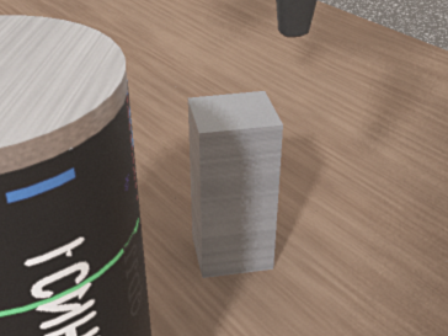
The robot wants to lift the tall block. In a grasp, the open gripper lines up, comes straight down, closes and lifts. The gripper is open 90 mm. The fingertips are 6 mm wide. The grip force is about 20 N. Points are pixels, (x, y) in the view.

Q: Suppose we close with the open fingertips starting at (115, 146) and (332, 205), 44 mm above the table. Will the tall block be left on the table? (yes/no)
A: yes
